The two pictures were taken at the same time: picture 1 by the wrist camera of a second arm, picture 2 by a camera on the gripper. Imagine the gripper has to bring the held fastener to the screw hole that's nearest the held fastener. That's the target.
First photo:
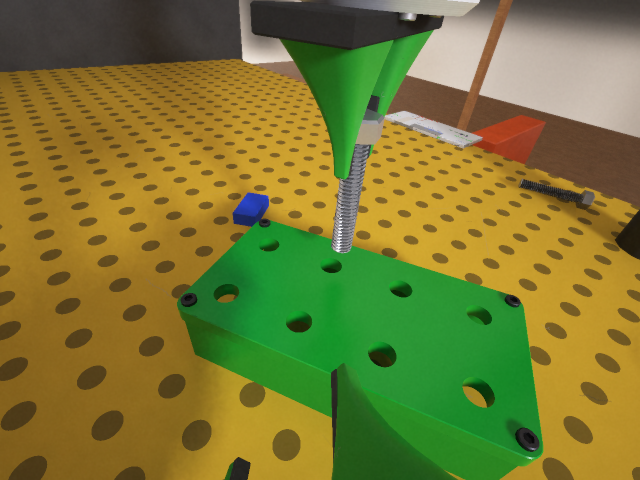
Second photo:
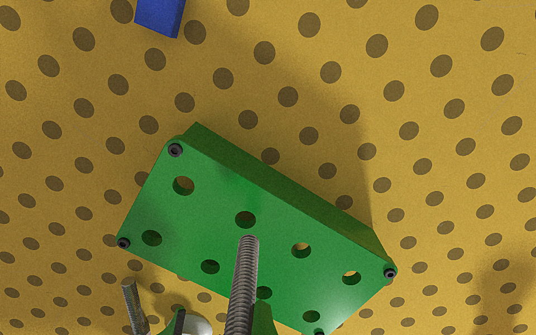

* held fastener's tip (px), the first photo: (341, 247)
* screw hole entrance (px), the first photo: (331, 265)
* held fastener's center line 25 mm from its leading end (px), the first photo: (347, 203)
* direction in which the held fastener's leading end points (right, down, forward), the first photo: [-0.08, 0.78, 0.62]
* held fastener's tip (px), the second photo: (249, 241)
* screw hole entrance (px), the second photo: (245, 220)
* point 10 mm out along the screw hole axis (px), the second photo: (243, 231)
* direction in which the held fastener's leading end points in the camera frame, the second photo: [0.01, -0.40, 0.92]
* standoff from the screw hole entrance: 14.1 mm
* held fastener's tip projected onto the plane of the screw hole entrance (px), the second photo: (251, 224)
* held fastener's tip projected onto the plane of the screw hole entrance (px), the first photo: (337, 268)

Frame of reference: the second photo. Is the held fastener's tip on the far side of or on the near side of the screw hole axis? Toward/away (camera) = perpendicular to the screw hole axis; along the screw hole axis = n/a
far side

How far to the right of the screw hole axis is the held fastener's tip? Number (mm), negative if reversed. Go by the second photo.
3.3

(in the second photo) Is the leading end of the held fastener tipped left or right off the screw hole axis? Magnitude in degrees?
0°

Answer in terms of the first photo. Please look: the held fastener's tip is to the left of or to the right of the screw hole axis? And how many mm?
3.7 mm right
